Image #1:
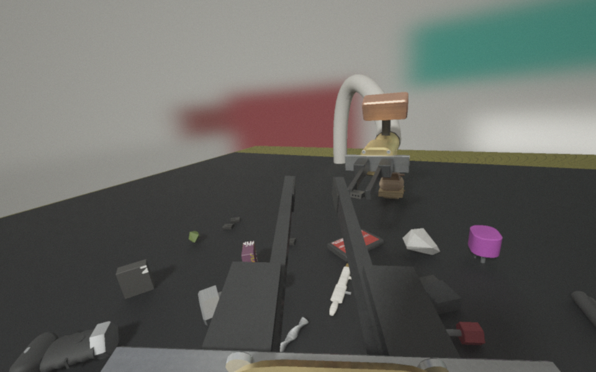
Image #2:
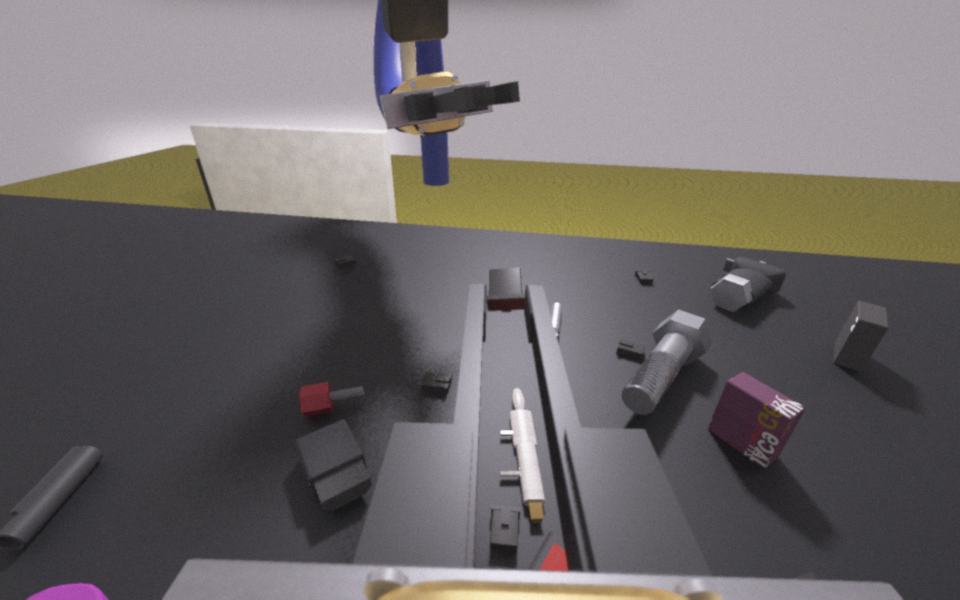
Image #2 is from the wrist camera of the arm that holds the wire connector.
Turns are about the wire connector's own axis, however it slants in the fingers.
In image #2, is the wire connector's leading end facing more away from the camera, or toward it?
away
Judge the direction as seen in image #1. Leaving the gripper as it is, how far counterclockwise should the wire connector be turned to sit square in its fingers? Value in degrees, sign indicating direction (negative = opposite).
6
